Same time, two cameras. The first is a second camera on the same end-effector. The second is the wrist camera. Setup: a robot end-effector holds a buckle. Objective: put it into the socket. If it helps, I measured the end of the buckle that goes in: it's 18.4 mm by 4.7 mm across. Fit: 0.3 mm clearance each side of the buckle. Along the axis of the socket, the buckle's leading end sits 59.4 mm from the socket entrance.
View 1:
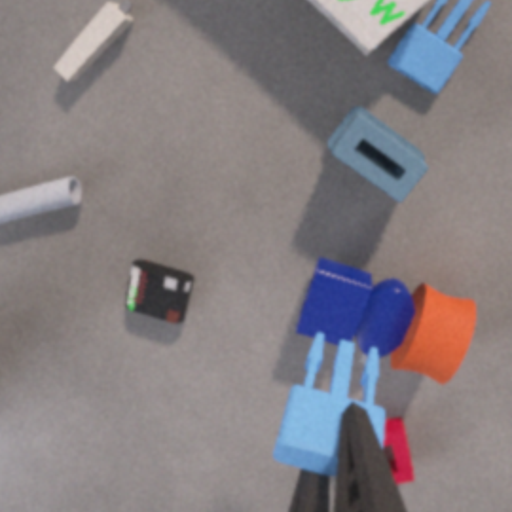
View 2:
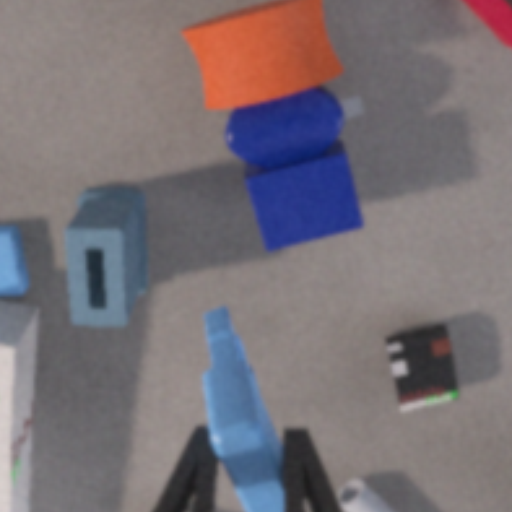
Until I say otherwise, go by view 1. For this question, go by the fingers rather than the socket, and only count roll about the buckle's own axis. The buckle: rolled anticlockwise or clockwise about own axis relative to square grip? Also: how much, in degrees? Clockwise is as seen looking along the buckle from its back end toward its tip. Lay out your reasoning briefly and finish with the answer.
Across its tip, its midline runs from [315, 339] to [375, 355]
Square in the fingers, that would run from [320, 330] to [370, 363]
So it's rolled about 21° anticlockwise
Answer: 21° anticlockwise
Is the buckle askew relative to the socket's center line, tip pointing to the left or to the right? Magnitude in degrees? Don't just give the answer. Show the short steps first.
Tip at [345, 347]
30 mm back along its center line: [333, 423]
If it were straight, that would be at [345, 411]
The difference has a component of 11.7 px to the left
At about 4.52 px/mm, that's 11.7 / 4.52 = 2.6 mm
Its back end leans asin(2.6 / 30) = 5° that way, so its tip points to the right
Answer: 5° right
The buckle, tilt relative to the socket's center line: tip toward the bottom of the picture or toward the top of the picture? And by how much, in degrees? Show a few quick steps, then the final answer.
Tip at [345, 347]
30 mm back along its center line: [333, 423]
If it were straight, that would be at [345, 411]
The difference has a component of 13.1 px toward the bottom of the picture
At about 3.69 px/mm, that's 13.1 / 3.69 = 3.6 mm
Its back end leans asin(3.6 / 30) = 7° that way, so its tip points toward the top of the picture
Answer: 7° up
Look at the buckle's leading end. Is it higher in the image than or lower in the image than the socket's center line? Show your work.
Tip at [345, 347], socket at [380, 159]
Gap along the axis ≈ 59.4 mm
Pushed straight in, it lands at [345, 271]
Its miss has a component of 112.2 px toward the bottom of the picture
Scale that way ≈ 2.74 px/mm
Offset = 112.2 / 2.74 = 40.9 mm
Answer: Lower
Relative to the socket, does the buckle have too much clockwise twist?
No.
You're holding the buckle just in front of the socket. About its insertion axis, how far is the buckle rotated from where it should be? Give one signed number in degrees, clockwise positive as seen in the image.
-21°
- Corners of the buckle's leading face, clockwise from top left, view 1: [317, 332], [377, 348], [372, 362], [313, 346]
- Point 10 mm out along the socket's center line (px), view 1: [382, 164]
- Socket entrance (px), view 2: [96, 279]
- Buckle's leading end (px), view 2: [229, 343]
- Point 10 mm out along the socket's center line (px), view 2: [88, 294]
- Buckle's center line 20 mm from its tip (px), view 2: [241, 400]
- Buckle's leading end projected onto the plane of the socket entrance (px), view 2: [239, 233]
